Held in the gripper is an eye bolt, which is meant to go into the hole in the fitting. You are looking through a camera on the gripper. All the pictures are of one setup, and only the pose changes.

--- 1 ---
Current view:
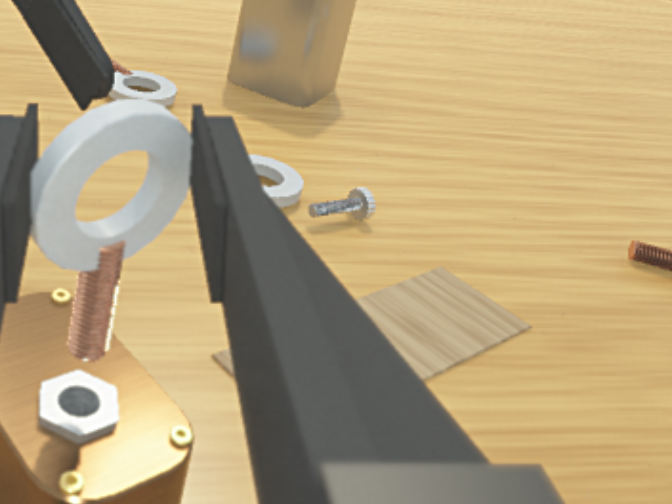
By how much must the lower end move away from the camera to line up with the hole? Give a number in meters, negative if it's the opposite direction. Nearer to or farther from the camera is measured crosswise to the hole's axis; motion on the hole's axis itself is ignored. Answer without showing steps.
-0.0014
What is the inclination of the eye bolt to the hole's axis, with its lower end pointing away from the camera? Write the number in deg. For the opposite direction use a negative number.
6

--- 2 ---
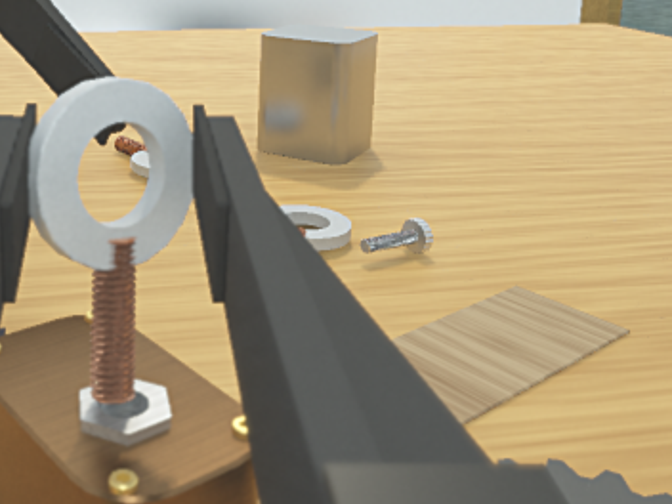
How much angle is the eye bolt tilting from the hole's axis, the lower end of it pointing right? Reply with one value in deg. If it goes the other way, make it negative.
0
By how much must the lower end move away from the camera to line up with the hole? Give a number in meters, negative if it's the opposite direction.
0.0005
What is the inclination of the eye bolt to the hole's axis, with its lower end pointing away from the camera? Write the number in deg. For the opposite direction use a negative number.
-10

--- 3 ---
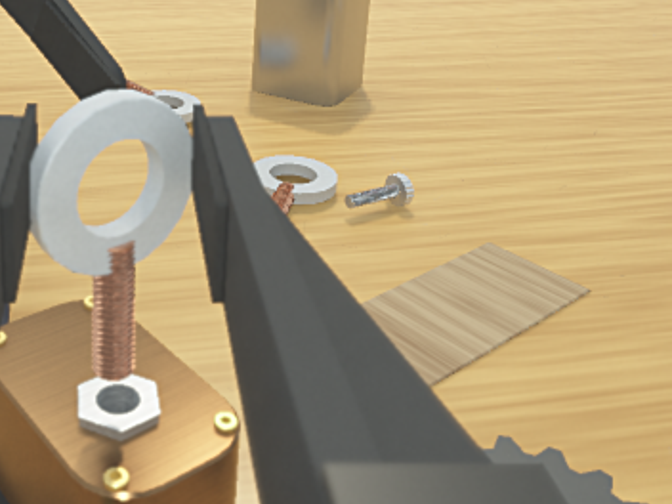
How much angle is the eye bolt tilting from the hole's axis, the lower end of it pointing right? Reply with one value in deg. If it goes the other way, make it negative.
0
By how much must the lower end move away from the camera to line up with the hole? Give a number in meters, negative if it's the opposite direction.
0.0026
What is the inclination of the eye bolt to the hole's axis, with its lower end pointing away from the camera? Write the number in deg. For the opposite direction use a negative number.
0

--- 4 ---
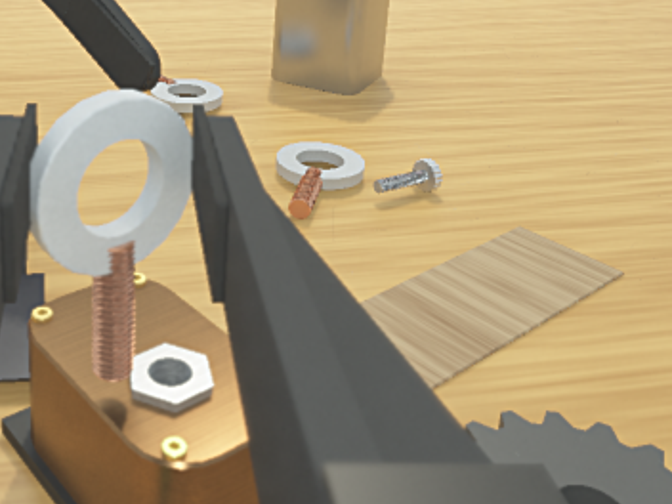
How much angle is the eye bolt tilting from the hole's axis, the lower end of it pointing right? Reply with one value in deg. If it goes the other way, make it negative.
0
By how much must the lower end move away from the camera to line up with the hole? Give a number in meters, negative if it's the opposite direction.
0.0040
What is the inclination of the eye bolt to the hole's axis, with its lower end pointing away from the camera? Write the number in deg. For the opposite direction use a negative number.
0

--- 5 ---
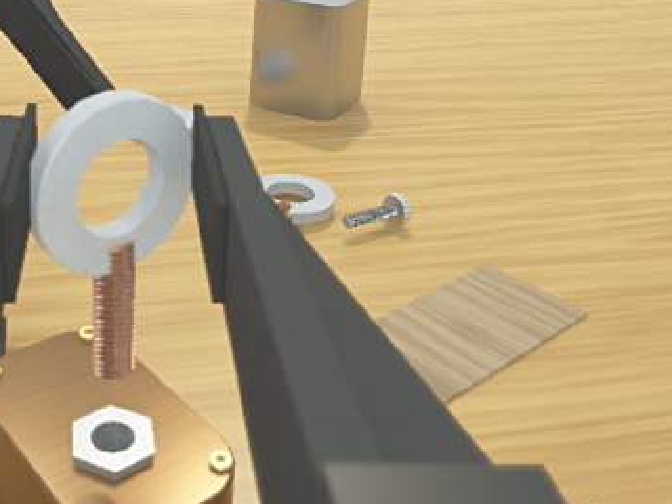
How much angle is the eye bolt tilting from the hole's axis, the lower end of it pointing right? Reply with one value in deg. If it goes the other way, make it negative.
0
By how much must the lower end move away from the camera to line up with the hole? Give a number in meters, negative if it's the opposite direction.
0.0000
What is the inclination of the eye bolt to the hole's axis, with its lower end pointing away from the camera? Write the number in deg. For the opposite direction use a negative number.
0

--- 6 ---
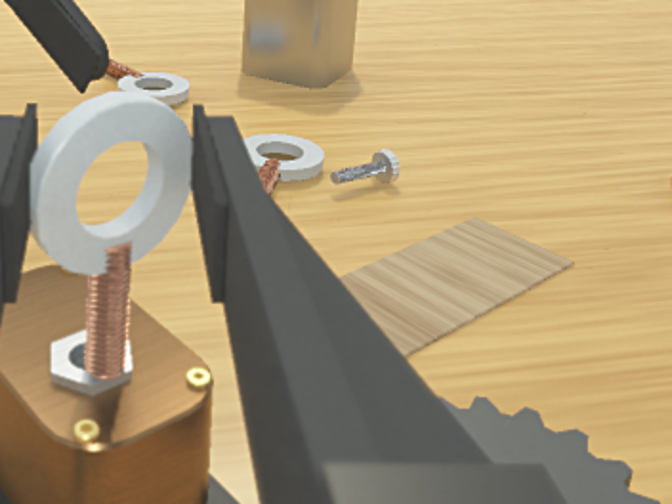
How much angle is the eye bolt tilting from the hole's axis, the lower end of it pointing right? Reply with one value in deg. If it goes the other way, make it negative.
-2
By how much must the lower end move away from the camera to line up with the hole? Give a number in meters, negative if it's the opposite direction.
0.0036
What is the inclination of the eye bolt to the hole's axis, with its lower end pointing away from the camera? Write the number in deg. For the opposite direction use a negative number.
1

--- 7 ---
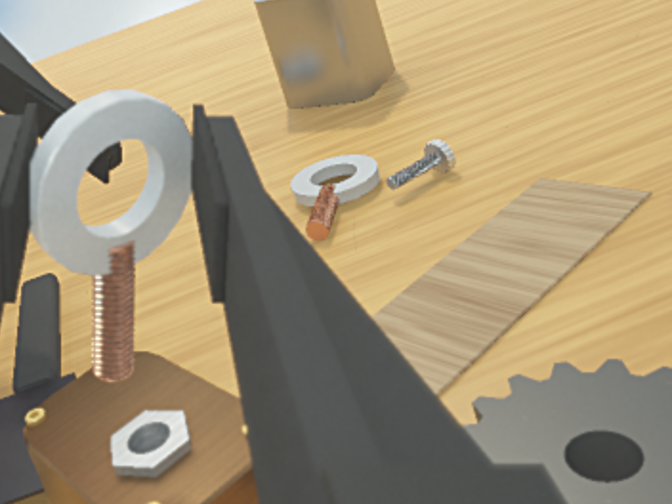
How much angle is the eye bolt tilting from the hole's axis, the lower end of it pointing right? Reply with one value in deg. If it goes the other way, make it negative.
-18
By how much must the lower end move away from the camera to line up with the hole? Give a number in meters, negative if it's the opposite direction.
0.0018
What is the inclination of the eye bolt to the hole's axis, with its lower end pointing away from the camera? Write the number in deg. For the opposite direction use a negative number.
10

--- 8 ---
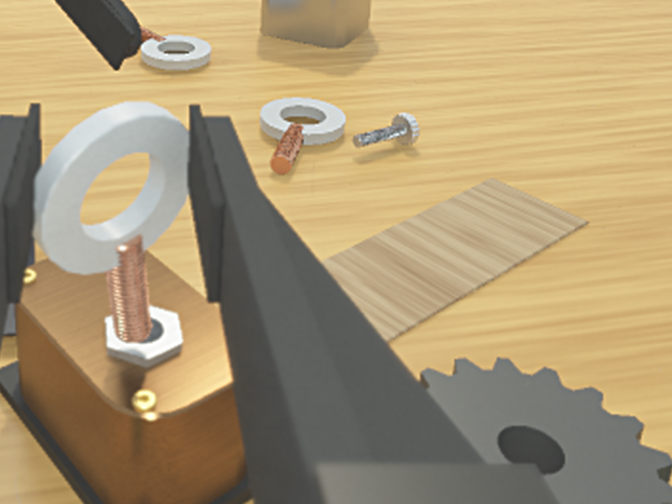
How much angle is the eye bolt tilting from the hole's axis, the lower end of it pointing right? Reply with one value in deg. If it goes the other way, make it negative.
4
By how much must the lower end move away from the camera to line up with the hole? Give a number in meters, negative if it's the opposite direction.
0.0046
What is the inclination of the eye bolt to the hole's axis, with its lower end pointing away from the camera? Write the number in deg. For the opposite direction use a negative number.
13
